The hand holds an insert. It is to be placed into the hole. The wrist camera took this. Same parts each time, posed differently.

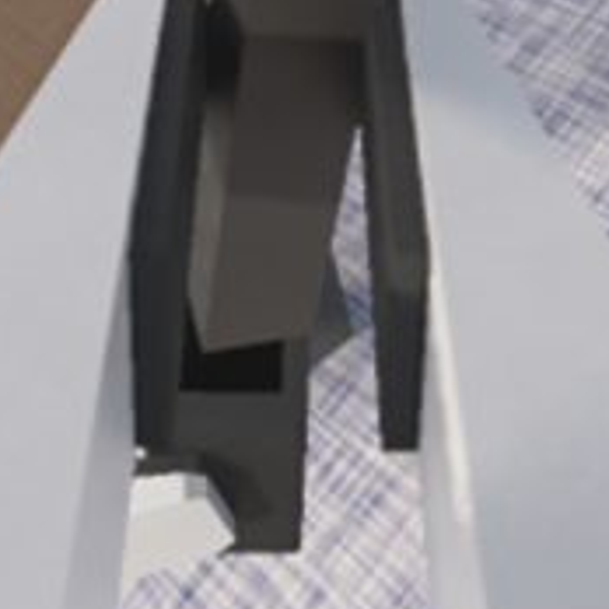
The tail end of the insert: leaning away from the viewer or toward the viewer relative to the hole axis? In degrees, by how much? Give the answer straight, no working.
5.3 degrees away

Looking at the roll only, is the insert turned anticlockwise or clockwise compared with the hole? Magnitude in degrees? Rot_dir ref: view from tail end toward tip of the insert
14.7 degrees anticlockwise
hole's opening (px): (226,338)
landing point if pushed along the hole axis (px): (246,374)
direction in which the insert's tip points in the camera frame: [-0.11, 0.73, 0.68]

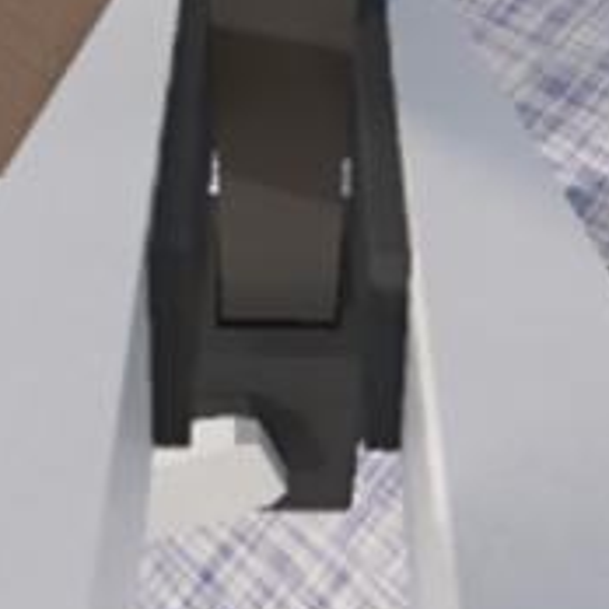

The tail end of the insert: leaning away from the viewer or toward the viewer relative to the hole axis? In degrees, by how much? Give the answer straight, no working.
0.0 degrees

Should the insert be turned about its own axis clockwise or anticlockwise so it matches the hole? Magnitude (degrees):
0.0 degrees
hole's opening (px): (279,271)
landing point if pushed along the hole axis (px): (279,271)
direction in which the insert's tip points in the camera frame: [-0.01, 0.66, 0.75]

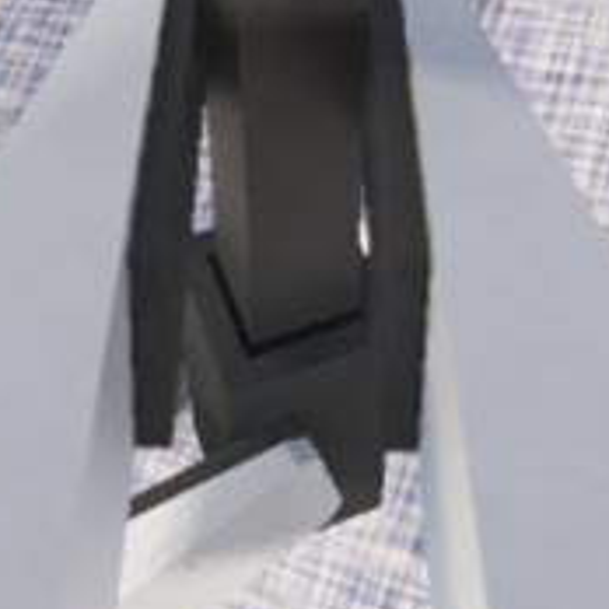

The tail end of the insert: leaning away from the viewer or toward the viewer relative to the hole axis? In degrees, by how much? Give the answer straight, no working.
0.1 degrees toward

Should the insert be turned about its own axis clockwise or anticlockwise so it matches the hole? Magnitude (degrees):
0.0 degrees
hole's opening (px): (284,286)
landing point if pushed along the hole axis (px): (285,284)
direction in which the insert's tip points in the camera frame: [0.00, 0.69, 0.73]

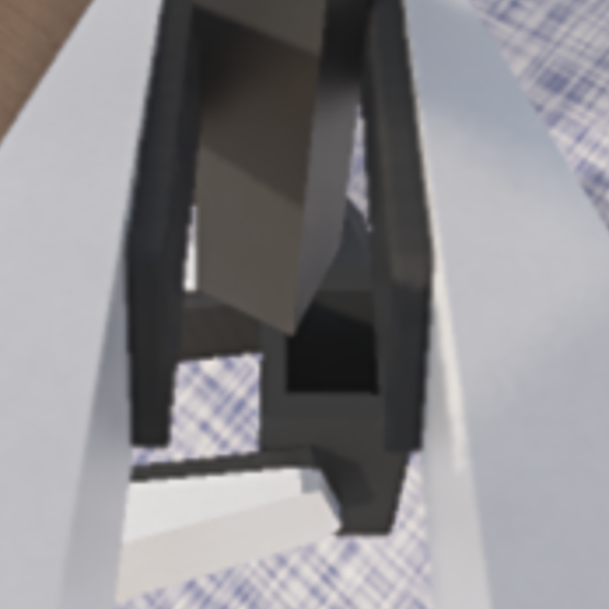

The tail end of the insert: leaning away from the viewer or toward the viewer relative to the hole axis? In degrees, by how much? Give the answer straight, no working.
1.9 degrees away

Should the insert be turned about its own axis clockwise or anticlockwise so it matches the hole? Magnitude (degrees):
26.2 degrees anticlockwise
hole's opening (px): (339,341)
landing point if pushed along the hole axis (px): (264,368)
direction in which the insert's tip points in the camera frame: [-0.04, 0.65, 0.75]

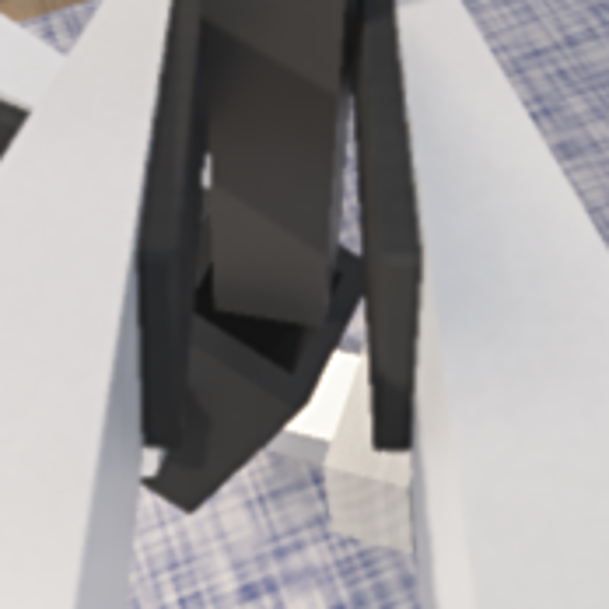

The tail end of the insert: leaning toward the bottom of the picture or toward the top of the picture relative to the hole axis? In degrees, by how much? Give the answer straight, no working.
6.0 degrees up

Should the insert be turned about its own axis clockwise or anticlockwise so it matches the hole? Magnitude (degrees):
15.7 degrees clockwise
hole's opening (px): (266,290)
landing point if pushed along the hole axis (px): (273,277)
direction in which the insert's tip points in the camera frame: [-0.01, 0.66, 0.75]

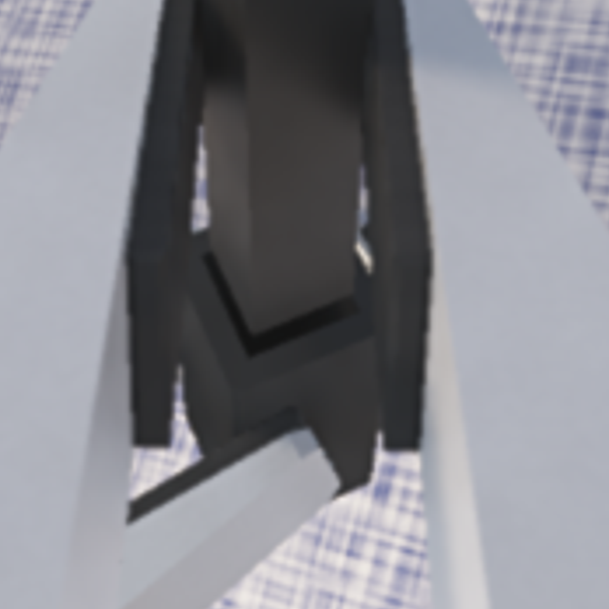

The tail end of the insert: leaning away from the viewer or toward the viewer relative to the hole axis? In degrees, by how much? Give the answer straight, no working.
0.1 degrees toward

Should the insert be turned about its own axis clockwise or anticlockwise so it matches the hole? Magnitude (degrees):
0.0 degrees
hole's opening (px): (279,283)
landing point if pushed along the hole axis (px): (280,285)
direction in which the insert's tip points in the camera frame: [-0.01, 0.66, 0.75]

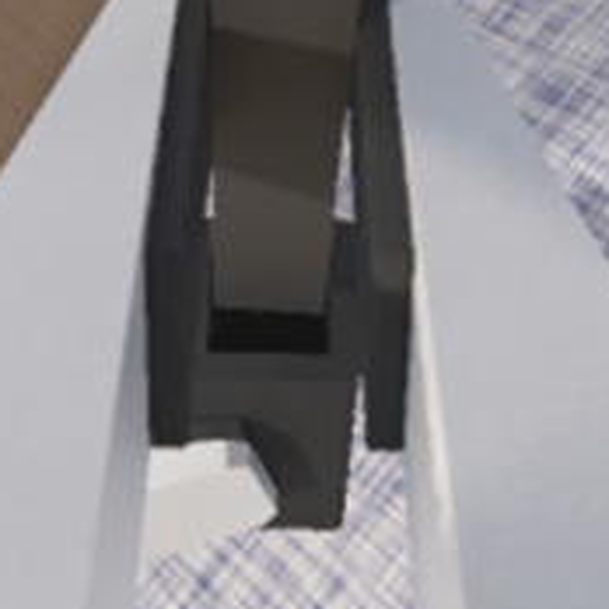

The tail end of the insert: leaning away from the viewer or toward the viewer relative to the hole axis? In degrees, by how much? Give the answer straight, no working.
1.8 degrees toward

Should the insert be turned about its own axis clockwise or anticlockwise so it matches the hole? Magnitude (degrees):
2.3 degrees anticlockwise
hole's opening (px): (270,296)
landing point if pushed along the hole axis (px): (271,277)
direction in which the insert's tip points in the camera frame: [-0.03, 0.63, 0.77]
